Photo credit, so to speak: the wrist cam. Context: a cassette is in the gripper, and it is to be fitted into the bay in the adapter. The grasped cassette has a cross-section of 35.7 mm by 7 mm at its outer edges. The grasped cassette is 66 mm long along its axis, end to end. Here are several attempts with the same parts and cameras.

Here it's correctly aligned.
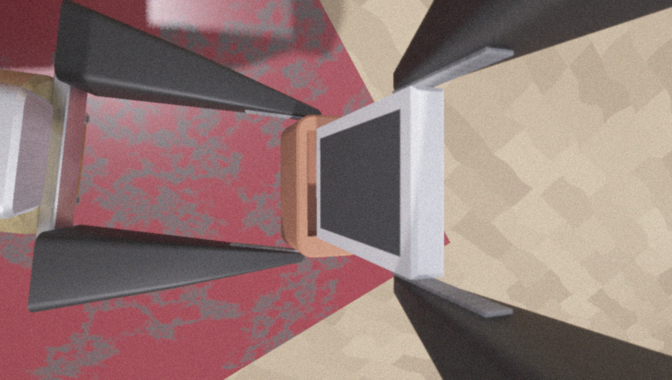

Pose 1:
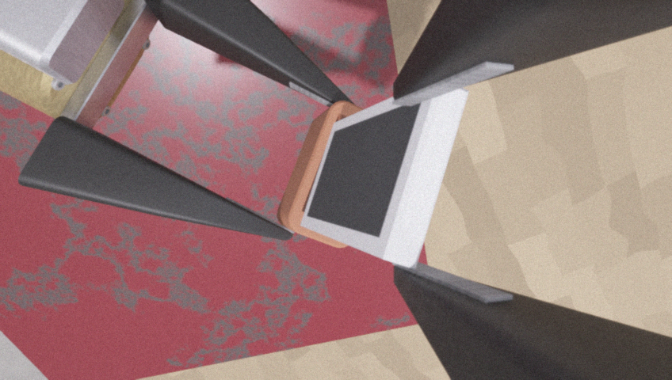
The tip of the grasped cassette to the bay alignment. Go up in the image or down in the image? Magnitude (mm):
4.3 mm up
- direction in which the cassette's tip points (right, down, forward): [-0.31, -0.01, 0.95]
